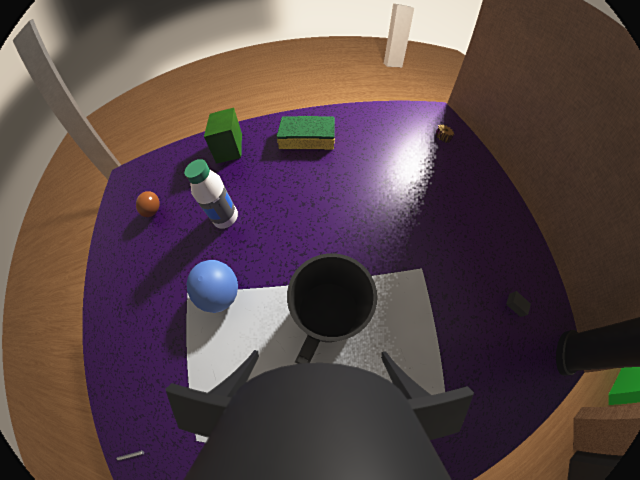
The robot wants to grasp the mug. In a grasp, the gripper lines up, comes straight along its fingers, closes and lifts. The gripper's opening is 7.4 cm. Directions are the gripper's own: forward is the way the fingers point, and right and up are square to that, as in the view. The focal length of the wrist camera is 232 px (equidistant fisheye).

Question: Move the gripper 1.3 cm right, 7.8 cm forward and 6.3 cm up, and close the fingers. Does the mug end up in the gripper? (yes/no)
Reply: no

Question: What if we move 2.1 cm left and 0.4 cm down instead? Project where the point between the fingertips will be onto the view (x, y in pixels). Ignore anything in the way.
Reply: (284, 361)

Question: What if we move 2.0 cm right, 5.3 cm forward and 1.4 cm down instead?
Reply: (344, 342)

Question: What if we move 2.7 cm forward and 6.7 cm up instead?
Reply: (321, 243)

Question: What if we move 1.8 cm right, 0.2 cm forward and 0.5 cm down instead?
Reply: (350, 361)

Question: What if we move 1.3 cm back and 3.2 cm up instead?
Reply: (320, 313)

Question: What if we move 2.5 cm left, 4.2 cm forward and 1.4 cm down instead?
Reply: (288, 346)

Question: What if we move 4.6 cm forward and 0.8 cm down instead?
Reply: (320, 338)

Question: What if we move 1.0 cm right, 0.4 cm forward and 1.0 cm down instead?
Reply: (336, 367)
